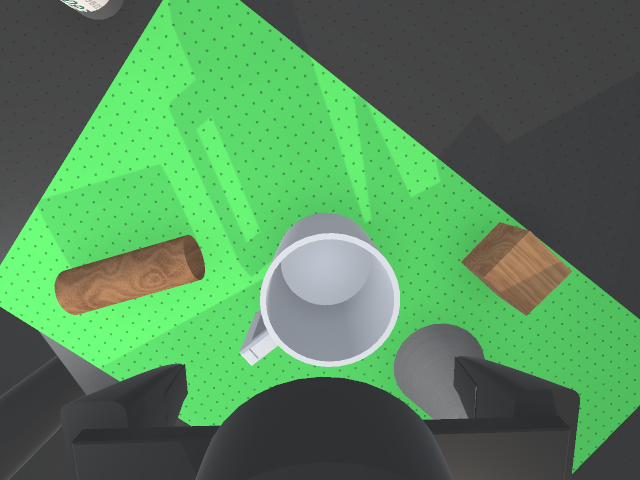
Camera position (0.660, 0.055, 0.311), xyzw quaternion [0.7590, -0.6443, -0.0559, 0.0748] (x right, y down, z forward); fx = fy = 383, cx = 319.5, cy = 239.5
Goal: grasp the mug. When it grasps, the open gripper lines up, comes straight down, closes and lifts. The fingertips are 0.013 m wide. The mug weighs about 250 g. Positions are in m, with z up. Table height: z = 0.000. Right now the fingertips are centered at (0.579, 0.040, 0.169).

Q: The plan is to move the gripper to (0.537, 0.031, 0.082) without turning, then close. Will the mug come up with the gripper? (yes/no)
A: no

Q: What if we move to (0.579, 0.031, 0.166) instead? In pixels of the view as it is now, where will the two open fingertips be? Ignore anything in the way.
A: (210, 377) and (471, 370)
